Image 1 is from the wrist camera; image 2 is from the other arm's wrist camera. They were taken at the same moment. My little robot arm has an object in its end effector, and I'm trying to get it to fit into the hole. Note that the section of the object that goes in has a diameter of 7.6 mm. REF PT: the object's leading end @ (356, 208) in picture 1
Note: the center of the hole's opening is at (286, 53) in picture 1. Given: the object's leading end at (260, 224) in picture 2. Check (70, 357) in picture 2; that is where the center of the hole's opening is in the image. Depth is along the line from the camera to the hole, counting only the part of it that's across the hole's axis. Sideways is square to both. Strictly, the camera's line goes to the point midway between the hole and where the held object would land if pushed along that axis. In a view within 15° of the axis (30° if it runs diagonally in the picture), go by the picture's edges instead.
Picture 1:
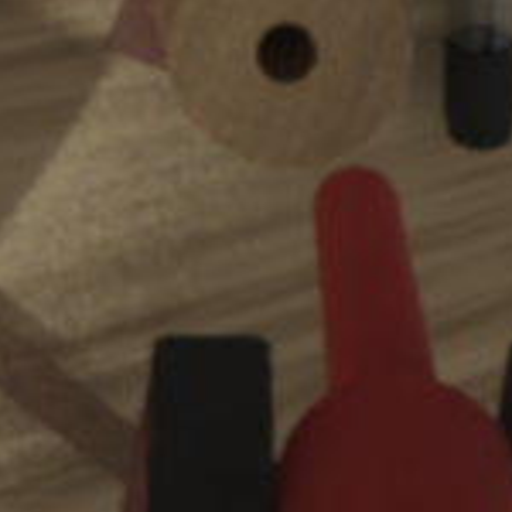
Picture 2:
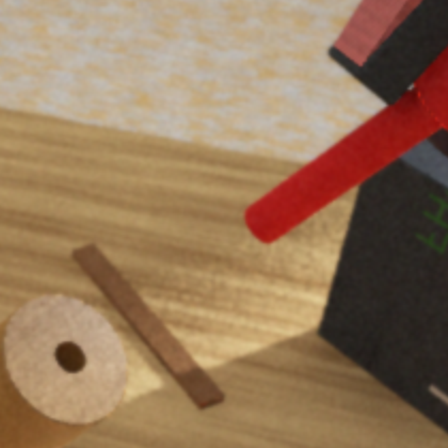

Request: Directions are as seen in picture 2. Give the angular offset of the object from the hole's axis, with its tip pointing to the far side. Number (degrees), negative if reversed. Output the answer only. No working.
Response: -11
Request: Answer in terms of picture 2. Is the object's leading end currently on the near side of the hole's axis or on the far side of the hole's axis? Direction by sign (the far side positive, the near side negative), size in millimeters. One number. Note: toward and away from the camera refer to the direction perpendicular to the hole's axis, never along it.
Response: 1.2
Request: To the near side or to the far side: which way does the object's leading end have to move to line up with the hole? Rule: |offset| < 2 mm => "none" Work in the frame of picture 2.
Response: none
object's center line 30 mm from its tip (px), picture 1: (385, 413)
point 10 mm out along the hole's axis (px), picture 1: (297, 69)
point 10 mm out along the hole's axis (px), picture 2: (91, 340)
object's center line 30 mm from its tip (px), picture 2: (401, 125)
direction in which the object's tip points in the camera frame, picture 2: [-0.55, 0.40, 0.73]
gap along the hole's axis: 66.0 mm
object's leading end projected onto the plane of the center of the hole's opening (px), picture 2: (81, 364)
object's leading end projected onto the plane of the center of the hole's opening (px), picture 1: (263, 53)
